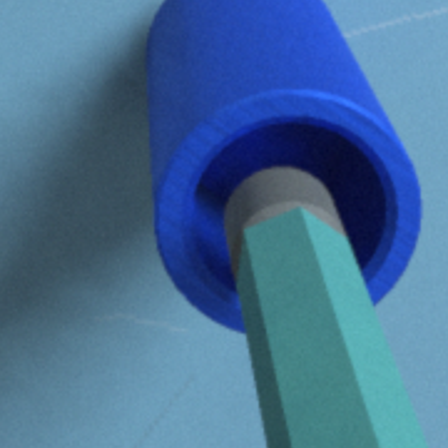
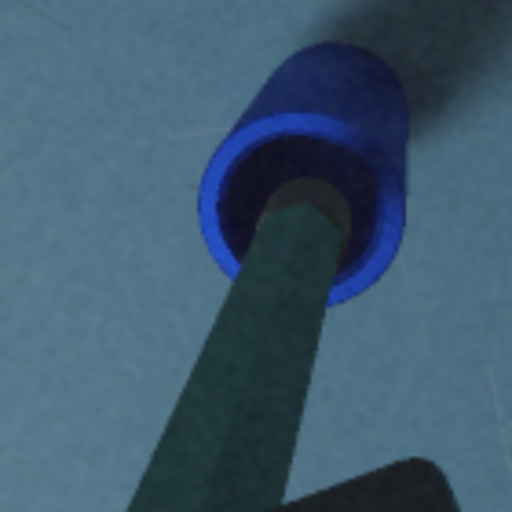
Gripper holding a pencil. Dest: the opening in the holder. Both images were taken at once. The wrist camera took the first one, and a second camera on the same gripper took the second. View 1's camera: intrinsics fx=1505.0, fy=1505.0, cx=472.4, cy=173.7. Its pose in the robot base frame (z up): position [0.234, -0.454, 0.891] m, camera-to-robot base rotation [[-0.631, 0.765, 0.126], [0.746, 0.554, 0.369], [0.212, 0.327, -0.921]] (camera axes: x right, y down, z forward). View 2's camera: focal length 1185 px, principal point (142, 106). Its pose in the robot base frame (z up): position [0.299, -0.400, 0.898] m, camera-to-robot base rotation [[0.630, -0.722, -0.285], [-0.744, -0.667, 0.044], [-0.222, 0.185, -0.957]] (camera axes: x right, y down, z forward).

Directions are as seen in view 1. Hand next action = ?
It's lined up and straight, so guide it straight in.
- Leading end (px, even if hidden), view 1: (278, 216)
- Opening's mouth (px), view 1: (290, 219)
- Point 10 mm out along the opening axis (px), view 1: (303, 263)
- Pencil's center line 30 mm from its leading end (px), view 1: (322, 367)
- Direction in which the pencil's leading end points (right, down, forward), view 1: [-0.22, -0.32, 0.92]
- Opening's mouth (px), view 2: (299, 211)
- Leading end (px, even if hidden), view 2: (308, 216)
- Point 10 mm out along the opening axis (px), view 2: (290, 237)
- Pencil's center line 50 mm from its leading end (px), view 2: (243, 409)
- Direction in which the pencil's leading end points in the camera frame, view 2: [0.23, -0.19, 0.96]
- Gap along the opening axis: 0.2 mm
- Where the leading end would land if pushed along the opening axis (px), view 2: (308, 216)
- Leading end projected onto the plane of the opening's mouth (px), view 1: (278, 215)
